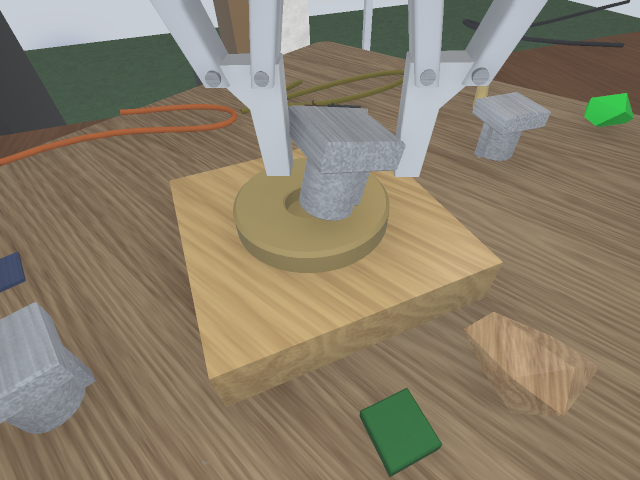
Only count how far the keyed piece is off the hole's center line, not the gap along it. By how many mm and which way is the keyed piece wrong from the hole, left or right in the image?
7 mm right
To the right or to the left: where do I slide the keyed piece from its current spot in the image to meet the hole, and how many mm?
To the left, 7 mm
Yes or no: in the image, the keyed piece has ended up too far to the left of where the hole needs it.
No
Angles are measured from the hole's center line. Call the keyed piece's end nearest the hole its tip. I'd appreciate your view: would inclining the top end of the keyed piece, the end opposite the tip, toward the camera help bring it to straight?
Yes
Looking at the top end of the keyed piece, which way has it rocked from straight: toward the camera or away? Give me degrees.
Away from the camera, 5.7°
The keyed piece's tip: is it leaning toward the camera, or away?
toward
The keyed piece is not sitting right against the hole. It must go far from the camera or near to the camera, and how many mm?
Far from the camera, by 13 mm.
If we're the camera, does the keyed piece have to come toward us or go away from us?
away from us
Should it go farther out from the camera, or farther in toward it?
Farther out from the camera, 13 mm.
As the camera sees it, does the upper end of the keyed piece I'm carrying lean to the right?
Yes
